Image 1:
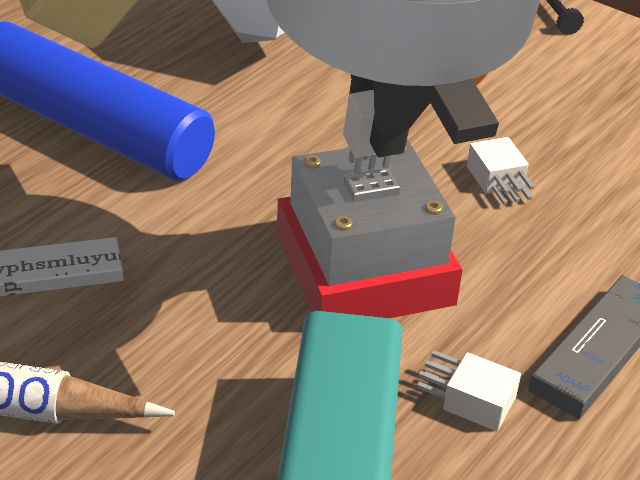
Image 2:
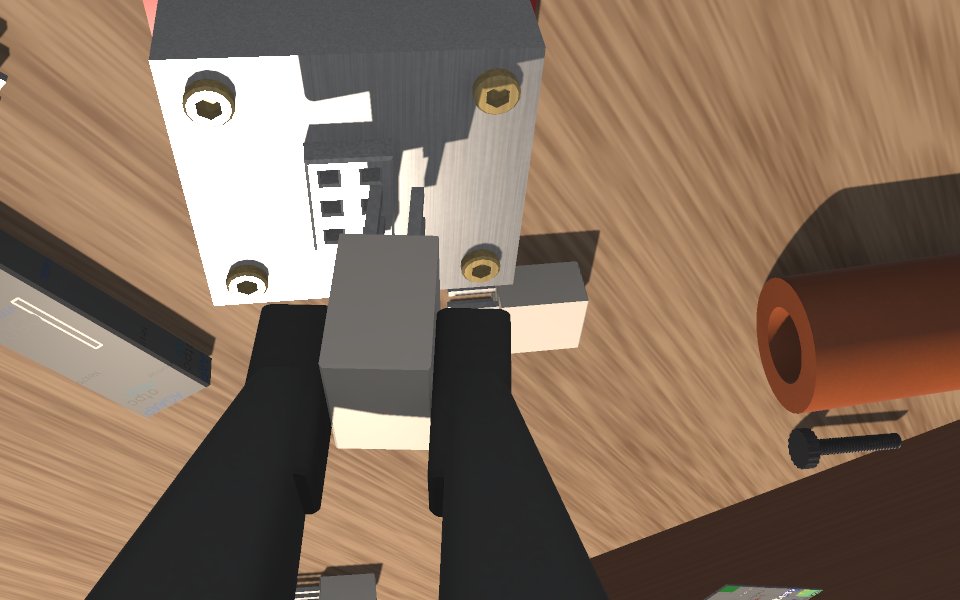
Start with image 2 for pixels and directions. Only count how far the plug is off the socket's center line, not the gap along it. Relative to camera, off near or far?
Far
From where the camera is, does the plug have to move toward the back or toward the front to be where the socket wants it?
front
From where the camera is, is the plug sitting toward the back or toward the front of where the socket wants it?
back
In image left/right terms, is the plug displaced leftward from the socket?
No
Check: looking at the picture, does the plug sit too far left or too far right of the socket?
Too far right
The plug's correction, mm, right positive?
-5.8 mm
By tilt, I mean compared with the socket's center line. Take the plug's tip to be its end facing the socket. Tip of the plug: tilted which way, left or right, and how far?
9° to the right
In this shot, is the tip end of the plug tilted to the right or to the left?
It's tilted to the right.
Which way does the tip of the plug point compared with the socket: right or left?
Right
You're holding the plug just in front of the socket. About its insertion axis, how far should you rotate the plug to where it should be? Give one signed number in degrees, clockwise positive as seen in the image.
+2°
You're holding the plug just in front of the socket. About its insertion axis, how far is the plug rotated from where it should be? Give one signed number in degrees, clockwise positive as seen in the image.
-2°
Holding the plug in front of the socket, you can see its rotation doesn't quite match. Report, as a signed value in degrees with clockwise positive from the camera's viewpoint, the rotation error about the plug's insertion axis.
-2 degrees
